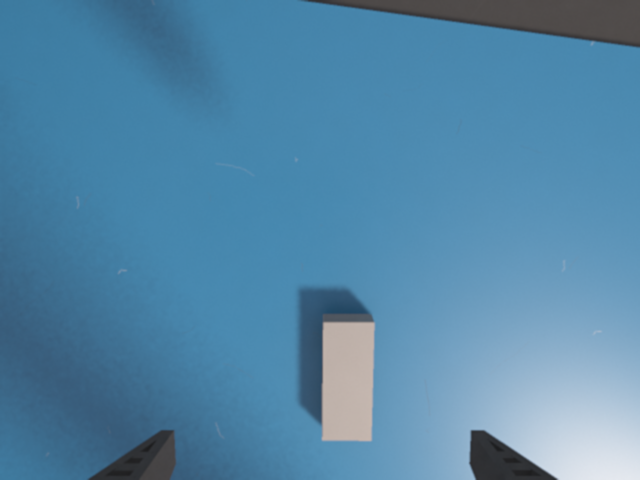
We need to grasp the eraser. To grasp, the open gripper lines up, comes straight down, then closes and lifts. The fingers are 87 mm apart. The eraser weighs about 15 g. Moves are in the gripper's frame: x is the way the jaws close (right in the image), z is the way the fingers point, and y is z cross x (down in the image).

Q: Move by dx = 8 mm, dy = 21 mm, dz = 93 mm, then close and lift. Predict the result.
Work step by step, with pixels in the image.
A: Open fingertips: (248, 378) and (429, 378)
Their height above the table: 9 mm
Way in: clear.
The fingers overlap it by 4 mm from their tips.
Width at the pads: 23 mm
Once gripped, the pads press on it head-on.
Weight: about 15 g
Center of mass: (347, 376), 1 mm horizontally from the middle of where it's gripped
The pads can hold that.
Answer: It's held firmly, and lifts cleanly.
